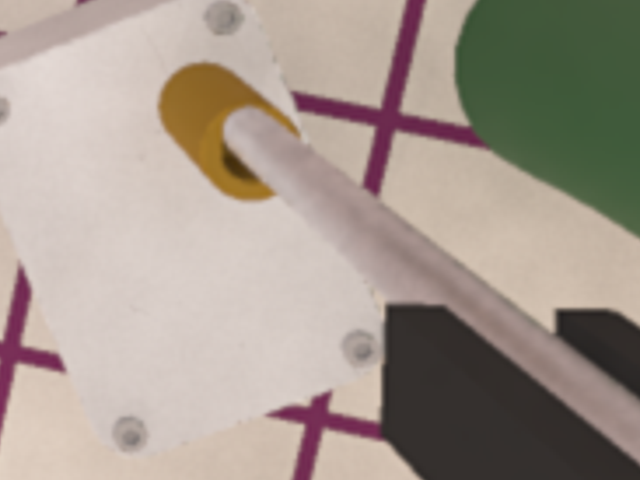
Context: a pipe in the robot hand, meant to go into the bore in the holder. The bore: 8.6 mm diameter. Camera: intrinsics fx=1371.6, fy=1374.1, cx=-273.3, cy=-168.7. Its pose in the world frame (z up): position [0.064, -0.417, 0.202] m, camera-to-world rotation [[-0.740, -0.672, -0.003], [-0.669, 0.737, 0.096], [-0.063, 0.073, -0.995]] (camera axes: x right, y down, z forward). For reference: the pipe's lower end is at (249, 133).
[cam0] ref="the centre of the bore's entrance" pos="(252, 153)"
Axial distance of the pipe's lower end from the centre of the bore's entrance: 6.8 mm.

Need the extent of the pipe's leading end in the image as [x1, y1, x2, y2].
[223, 107, 276, 158]

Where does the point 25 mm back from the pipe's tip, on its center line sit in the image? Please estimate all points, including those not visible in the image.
(300, 176)

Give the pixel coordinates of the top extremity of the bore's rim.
(253, 124)

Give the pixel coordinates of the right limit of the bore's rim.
(282, 153)

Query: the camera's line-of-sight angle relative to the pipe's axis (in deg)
17.5 degrees

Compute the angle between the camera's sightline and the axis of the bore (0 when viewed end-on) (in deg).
23.9 degrees

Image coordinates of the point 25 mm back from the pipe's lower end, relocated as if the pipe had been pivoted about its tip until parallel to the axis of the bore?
(314, 192)

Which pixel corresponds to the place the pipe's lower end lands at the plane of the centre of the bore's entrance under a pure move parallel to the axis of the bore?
(235, 119)

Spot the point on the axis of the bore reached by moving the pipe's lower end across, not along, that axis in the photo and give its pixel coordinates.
(267, 168)

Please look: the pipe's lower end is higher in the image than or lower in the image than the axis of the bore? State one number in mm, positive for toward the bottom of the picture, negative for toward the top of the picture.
-5.0

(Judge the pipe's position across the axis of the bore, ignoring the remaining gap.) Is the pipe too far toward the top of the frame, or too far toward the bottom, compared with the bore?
Too far toward the top

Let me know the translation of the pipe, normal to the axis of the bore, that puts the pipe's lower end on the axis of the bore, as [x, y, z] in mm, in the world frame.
[-5.3, 1.9, 0.0]

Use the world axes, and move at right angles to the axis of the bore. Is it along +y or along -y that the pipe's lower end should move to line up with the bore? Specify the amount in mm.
+y, 1.9 mm

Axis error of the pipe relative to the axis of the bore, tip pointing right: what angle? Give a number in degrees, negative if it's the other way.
3.8

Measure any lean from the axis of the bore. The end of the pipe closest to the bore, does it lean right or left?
It leans right.

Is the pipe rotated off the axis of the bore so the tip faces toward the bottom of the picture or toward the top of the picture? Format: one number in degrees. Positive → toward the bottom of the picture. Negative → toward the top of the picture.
4.4

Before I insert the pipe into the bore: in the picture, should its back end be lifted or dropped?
Dropped

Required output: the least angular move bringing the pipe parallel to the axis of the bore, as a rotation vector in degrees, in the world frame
[-1, -6, 0]

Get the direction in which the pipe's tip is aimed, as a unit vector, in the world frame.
[-0.10, 0.01, -0.99]
